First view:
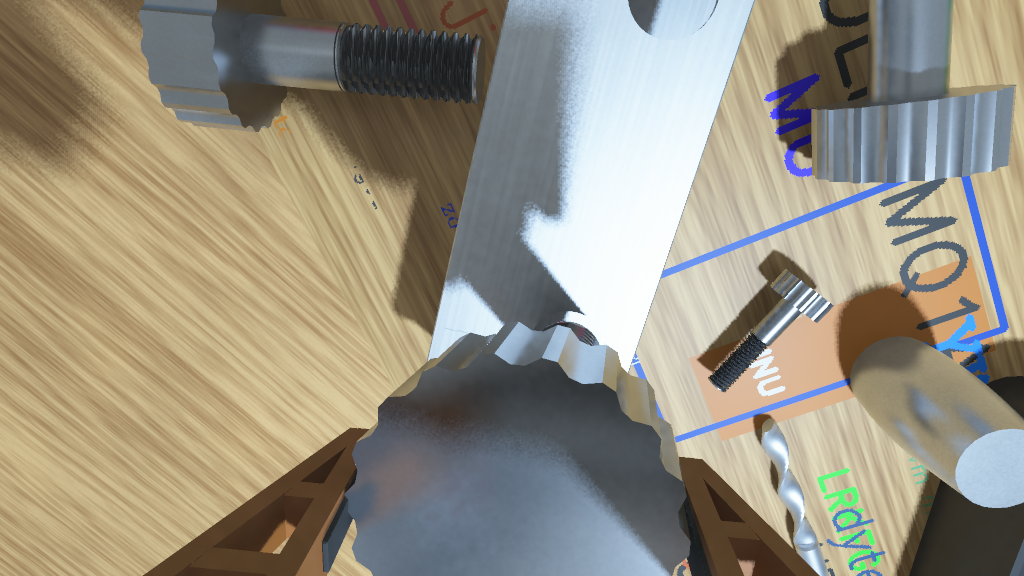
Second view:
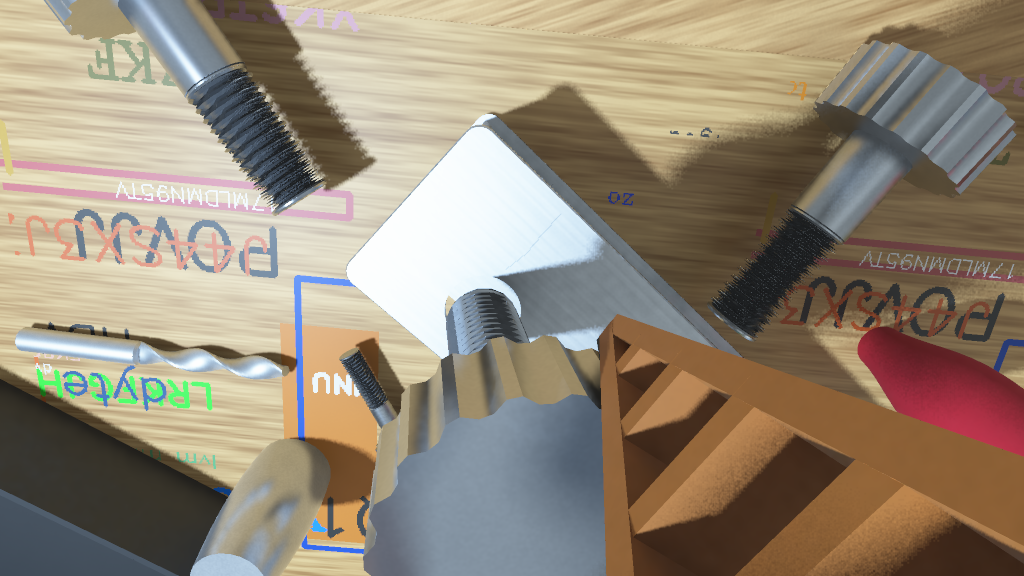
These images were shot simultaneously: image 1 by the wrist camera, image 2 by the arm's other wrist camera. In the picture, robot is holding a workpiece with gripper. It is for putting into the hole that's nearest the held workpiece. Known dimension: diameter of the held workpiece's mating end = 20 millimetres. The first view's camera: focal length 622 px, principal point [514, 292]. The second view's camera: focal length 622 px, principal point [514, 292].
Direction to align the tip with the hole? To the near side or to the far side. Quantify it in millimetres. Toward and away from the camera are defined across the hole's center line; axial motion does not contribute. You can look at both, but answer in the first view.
0 mm

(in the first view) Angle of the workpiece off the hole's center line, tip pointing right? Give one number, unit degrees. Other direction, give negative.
5

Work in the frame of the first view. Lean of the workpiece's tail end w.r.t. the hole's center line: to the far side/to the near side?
near side

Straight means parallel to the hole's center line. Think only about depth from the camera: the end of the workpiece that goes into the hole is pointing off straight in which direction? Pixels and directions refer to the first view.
Away from the camera

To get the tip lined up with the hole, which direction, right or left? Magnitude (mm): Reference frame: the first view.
0 mm

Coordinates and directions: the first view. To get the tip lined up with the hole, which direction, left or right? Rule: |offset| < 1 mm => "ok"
ok
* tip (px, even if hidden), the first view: [566, 355]
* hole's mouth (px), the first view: [566, 347]
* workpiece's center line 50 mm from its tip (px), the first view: [543, 423]
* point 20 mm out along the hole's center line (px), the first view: [566, 377]
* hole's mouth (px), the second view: [482, 312]
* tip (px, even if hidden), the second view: [482, 321]
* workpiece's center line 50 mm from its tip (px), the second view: [506, 414]
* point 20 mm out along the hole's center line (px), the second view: [478, 341]
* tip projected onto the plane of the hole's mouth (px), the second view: [483, 312]
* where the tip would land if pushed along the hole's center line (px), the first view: [566, 346]

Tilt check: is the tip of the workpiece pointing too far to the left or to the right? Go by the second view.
left

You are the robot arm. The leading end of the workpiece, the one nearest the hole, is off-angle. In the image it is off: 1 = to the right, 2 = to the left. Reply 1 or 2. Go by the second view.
2
